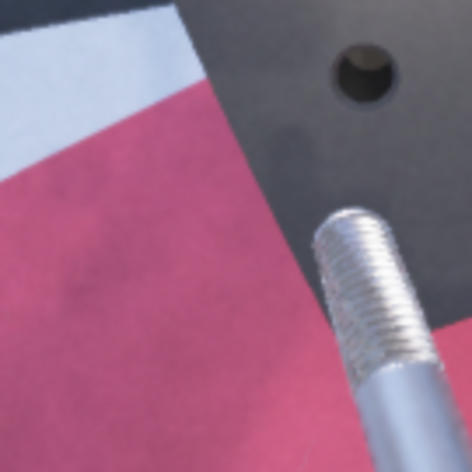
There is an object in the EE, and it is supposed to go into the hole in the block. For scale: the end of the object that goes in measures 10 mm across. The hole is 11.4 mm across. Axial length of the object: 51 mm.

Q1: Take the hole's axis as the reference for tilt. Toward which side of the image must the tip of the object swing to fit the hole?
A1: Right
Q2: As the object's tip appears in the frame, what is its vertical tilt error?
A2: Tip tilted up
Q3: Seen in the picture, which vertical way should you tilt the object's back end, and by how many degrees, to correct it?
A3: Up, 13°
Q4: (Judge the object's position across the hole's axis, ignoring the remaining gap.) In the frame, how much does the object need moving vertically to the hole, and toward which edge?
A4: 5 mm, toward the top edge
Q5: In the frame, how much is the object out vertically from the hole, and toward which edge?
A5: 5 mm, toward the bottom edge
